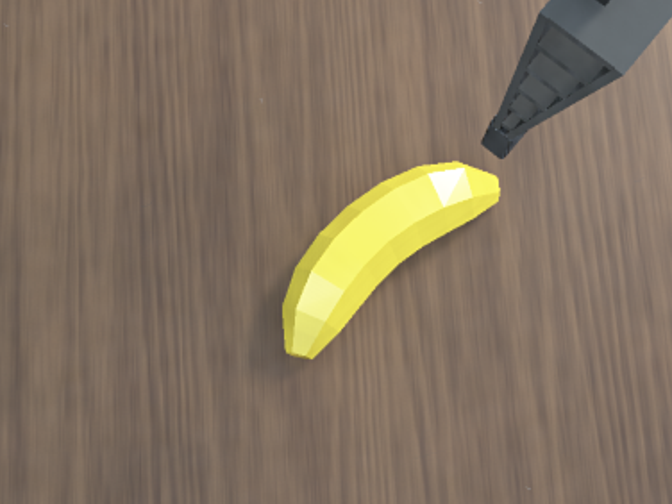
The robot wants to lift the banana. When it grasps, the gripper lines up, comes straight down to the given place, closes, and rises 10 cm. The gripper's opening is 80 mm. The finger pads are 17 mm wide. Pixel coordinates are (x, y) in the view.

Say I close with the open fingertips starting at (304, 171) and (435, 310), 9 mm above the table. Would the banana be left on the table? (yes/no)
no
